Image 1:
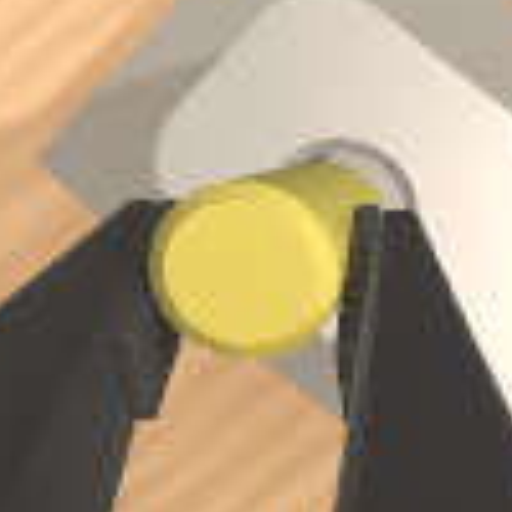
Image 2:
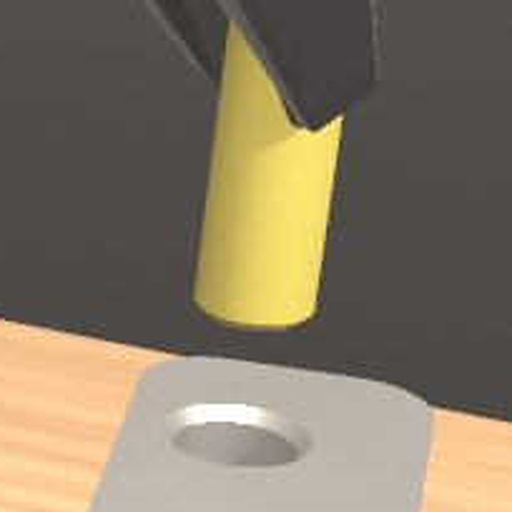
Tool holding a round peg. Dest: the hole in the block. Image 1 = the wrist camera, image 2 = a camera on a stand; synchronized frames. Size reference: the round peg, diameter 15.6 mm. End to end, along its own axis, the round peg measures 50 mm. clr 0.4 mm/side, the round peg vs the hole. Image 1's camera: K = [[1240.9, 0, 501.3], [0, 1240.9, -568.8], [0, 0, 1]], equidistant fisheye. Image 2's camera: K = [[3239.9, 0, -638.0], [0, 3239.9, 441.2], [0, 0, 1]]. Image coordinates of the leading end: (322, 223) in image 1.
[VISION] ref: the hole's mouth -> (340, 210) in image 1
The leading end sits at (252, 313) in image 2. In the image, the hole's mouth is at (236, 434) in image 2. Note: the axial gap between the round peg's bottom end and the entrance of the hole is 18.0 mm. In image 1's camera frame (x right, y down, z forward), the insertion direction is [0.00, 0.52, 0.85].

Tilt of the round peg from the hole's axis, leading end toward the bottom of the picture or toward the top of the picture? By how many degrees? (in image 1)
0°
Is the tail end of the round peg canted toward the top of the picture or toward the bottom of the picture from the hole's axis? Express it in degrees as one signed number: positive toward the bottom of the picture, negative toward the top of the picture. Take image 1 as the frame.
0
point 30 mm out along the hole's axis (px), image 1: (306, 231)
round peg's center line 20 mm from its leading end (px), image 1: (296, 239)
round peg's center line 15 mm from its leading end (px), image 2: (266, 207)
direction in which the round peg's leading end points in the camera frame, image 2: [-0.01, 0.90, 0.43]
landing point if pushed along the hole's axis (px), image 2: (235, 435)
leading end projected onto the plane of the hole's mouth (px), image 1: (341, 211)
